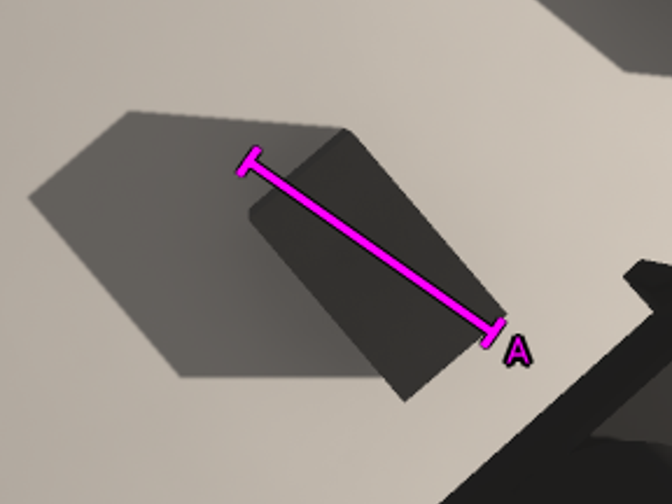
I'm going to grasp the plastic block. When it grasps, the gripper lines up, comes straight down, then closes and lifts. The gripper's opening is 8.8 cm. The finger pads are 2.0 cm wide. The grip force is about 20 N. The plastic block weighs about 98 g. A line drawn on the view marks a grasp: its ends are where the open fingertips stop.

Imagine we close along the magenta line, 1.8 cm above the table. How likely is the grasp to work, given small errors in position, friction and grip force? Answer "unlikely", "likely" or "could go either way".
likely
